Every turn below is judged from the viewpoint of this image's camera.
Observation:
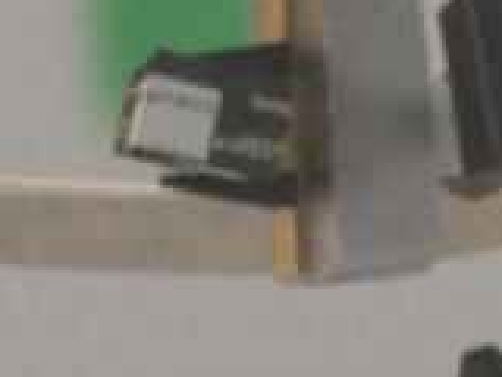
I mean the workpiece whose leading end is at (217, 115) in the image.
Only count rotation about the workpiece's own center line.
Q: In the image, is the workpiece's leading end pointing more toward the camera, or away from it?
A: toward
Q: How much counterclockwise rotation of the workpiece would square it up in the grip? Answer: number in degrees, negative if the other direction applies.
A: 14
